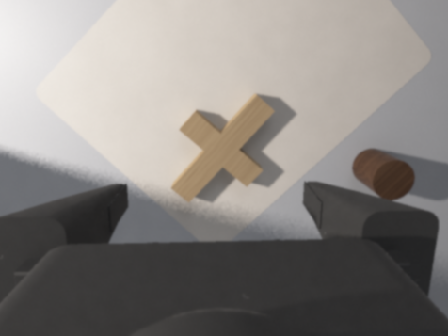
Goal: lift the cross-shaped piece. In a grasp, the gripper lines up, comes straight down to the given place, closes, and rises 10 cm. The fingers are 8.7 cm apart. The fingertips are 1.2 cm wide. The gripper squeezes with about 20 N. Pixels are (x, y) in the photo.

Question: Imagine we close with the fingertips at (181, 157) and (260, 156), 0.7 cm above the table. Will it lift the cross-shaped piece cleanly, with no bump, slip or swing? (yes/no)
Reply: yes
